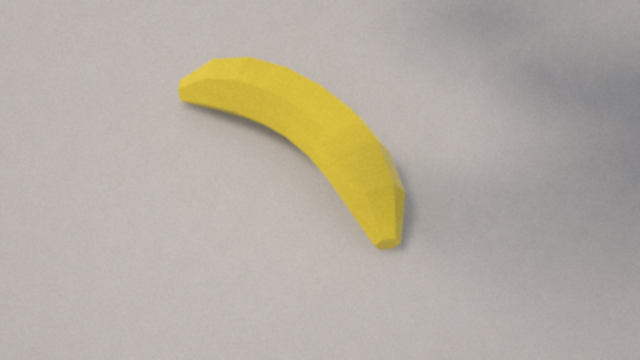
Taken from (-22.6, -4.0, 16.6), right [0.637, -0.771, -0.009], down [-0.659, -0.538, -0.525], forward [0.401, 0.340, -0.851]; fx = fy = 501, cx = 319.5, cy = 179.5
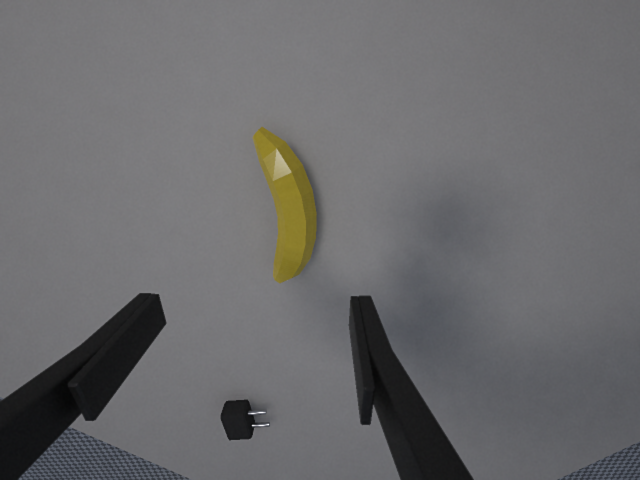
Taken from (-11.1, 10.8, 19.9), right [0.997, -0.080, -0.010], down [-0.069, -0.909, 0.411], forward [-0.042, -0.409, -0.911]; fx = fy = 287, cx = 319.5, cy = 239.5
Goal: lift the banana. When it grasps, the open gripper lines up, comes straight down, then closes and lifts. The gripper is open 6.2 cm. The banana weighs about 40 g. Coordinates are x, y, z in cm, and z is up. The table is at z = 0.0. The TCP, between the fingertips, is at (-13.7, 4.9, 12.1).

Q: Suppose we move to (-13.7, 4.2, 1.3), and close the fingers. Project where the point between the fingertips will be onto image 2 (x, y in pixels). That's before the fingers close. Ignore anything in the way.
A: (292, 218)

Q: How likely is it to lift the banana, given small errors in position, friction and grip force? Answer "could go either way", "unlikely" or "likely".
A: could go either way
